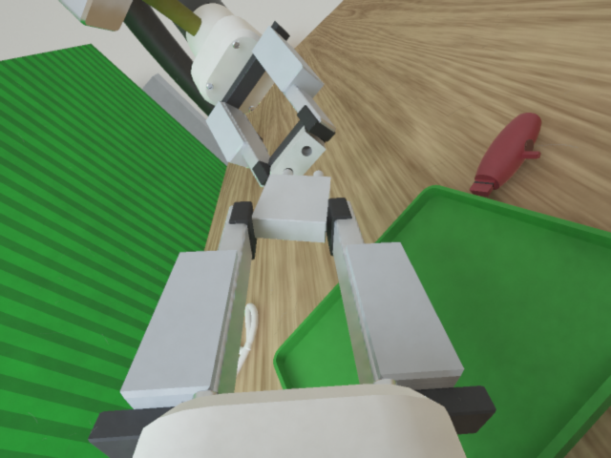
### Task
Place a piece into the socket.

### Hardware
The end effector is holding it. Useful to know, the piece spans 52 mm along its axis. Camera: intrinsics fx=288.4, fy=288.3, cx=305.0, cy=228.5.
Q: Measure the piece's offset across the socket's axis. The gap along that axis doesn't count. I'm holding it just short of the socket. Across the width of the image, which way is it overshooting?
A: To the right.

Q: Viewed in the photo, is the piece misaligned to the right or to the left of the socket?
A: Right

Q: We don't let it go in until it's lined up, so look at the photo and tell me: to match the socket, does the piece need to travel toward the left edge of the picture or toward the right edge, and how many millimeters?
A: Toward the left edge, 2.9 mm

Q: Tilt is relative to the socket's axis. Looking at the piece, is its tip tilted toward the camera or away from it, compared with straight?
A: toward

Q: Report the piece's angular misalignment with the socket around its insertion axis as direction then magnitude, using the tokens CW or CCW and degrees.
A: CW 49

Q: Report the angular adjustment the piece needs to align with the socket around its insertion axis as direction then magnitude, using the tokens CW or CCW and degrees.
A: CCW 49

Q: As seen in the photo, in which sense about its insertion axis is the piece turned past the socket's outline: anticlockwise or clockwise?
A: clockwise

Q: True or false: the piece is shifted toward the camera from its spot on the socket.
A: False

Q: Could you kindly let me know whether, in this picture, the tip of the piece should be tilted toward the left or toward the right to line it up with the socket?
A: The tip should be tilted toward the left.

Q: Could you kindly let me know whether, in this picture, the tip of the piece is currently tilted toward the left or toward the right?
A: The tip is tilted toward the right.
